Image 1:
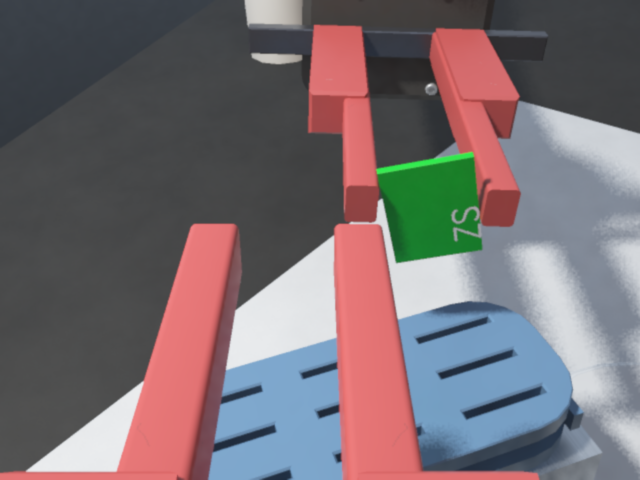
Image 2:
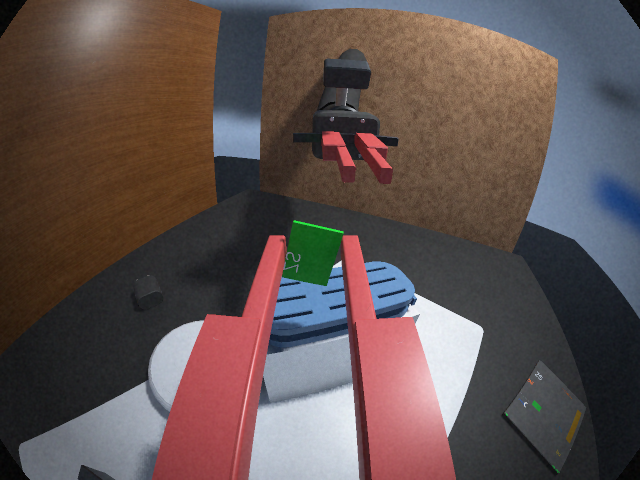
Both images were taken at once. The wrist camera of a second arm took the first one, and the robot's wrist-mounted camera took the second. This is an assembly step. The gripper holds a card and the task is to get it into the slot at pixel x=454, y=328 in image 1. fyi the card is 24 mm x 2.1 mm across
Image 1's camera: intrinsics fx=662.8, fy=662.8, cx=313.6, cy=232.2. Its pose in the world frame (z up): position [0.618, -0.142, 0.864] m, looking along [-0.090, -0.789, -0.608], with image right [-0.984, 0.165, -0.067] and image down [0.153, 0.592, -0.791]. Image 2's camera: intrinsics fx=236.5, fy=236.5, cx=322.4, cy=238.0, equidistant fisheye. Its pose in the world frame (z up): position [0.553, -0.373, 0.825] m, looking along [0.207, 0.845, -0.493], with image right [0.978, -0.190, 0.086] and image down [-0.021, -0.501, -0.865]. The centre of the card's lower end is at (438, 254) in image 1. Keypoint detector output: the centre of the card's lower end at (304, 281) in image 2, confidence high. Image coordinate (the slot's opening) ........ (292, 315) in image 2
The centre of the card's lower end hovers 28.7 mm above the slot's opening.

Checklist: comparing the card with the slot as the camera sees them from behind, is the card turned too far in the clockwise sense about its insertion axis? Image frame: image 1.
Yes
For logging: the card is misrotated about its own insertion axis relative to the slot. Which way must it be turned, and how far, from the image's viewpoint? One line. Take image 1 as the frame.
counterclockwise 20 degrees
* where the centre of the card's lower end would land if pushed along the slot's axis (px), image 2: (302, 316)
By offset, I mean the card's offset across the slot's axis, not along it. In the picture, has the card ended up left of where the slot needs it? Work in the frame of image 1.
Yes
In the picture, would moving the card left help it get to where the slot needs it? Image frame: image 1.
No
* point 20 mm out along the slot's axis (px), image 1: (458, 279)
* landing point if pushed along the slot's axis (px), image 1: (434, 327)
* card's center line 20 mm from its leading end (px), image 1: (430, 199)
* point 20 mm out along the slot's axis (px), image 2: (292, 291)
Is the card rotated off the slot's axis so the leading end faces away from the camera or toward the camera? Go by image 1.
away
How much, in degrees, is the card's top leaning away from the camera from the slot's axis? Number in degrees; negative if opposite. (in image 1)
-5
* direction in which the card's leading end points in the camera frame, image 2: [-0.24, 0.87, 0.43]
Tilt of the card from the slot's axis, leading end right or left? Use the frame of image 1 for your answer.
right
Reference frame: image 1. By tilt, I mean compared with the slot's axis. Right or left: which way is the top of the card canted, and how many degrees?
Left, 8 degrees
